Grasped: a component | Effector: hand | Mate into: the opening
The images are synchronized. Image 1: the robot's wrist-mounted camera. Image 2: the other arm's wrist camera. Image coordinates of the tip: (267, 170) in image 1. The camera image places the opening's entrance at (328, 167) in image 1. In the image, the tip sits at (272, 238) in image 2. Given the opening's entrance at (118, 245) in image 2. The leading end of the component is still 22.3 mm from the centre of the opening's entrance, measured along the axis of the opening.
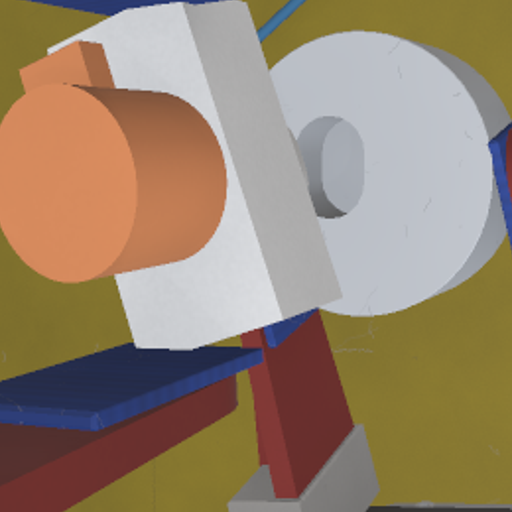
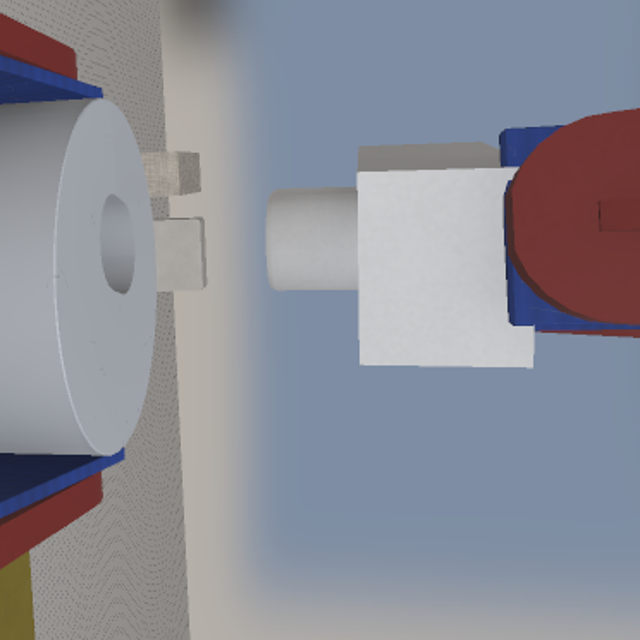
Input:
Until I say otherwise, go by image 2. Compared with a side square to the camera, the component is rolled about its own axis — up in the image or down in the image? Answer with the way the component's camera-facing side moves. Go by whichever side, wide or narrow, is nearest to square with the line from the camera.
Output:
Down
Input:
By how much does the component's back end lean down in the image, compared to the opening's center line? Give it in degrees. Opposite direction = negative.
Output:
+1
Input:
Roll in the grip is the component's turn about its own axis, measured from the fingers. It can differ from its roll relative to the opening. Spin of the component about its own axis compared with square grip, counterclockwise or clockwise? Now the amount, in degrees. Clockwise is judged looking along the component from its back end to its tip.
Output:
Counterclockwise, 17°
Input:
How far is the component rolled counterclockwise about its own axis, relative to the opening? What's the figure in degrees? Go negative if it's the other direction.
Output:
+20
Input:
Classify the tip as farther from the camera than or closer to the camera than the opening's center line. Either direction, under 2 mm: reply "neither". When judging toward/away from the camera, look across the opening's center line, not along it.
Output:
neither
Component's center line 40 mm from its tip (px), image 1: (114, 179)
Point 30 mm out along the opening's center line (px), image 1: (245, 171)
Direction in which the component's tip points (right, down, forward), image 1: [0.42, -0.02, 0.91]
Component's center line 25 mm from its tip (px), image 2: (459, 235)
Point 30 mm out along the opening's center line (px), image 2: (328, 239)
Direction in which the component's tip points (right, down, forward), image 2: [-0.98, 0.01, 0.21]
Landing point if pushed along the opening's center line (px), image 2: (118, 243)
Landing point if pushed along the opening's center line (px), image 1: (327, 167)
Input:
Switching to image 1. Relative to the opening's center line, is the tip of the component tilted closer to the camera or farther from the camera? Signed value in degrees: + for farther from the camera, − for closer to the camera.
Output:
+1
